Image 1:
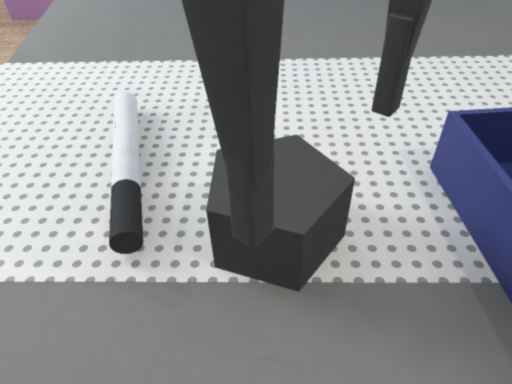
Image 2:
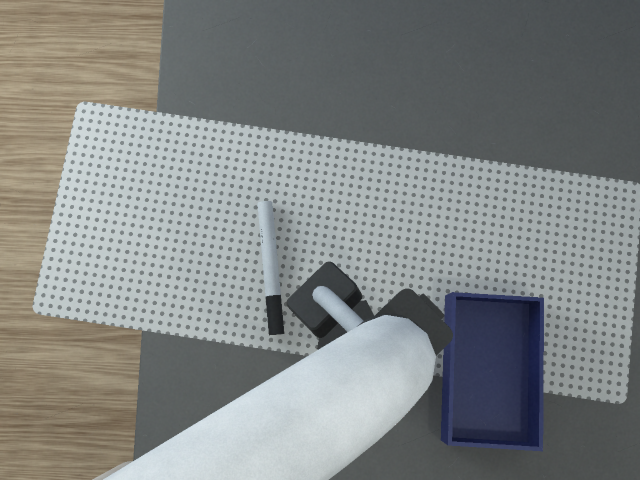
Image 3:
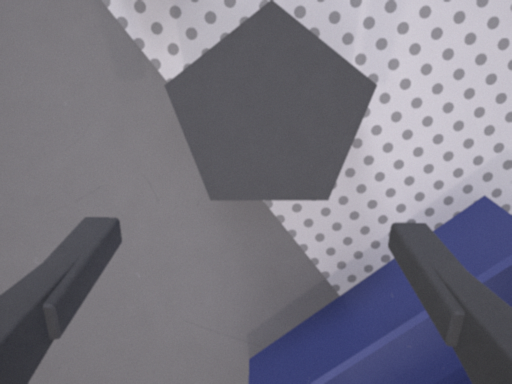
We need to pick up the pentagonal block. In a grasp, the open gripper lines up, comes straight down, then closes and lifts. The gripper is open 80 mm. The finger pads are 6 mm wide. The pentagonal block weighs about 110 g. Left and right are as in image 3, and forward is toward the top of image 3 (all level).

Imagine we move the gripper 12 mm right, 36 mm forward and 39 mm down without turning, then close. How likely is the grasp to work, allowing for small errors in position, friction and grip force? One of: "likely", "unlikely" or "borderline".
borderline

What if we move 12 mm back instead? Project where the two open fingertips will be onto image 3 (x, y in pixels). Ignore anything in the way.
[126, 265] and [383, 270]

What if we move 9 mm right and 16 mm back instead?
[156, 274] and [411, 279]
